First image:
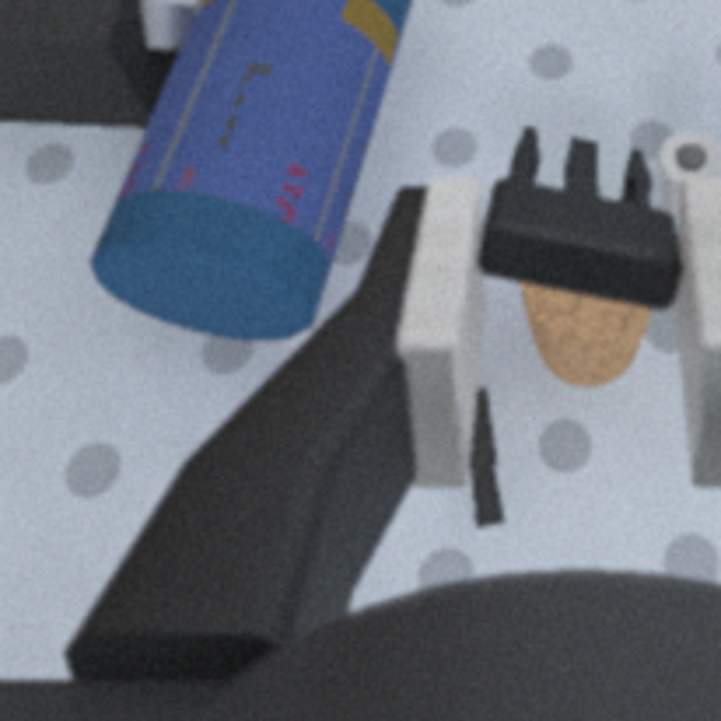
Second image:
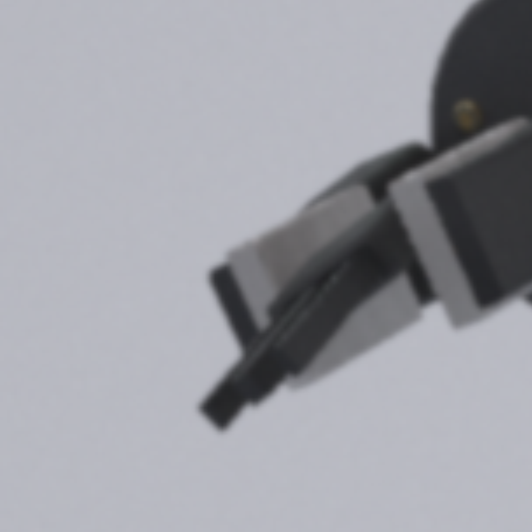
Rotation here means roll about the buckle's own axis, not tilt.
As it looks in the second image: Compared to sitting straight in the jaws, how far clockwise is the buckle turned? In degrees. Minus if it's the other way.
-12

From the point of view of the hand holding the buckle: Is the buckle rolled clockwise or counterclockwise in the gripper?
Clockwise

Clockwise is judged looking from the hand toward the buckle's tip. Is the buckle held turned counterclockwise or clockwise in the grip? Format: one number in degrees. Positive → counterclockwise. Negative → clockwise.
-12

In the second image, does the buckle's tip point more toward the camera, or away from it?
Toward

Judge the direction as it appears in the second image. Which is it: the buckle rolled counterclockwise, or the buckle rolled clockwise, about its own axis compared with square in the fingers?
Counterclockwise
